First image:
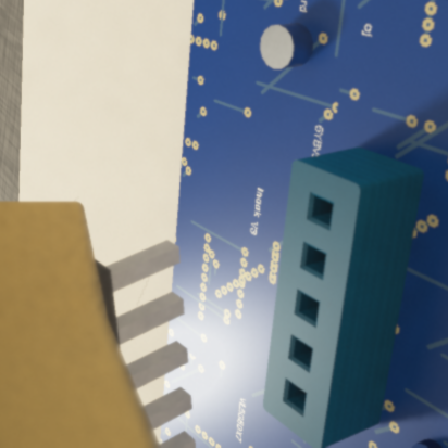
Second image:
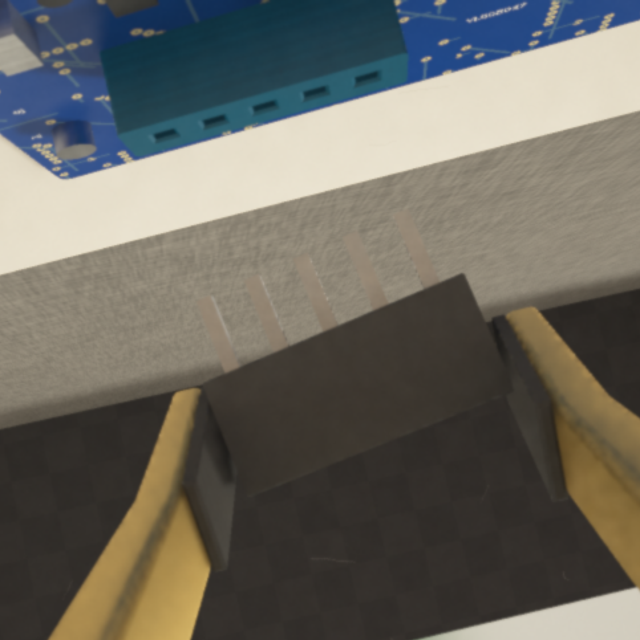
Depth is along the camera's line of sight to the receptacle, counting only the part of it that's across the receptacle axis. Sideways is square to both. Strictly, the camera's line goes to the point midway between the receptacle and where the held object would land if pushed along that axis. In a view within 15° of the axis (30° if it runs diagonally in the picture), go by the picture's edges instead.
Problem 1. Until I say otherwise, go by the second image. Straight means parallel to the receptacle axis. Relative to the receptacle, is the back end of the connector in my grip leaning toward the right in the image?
Yes
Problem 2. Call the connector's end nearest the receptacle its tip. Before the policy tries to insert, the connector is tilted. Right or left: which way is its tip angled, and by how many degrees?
Left, 9 degrees
